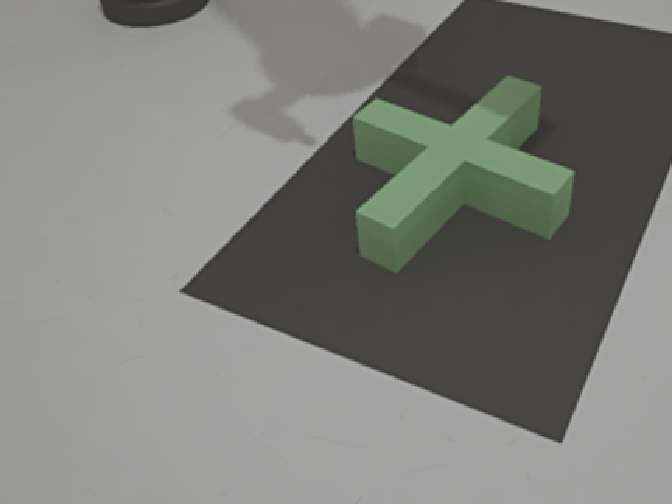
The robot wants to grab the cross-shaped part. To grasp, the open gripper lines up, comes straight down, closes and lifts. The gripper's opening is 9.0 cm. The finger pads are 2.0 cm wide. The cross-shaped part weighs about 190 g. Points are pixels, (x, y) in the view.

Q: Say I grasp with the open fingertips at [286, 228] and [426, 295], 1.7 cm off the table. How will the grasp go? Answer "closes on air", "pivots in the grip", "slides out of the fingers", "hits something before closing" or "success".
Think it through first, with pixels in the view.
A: Way in: clear.
Between the pads: nothing. They close 0.8 cm to the side of it.
Answer: closes on air
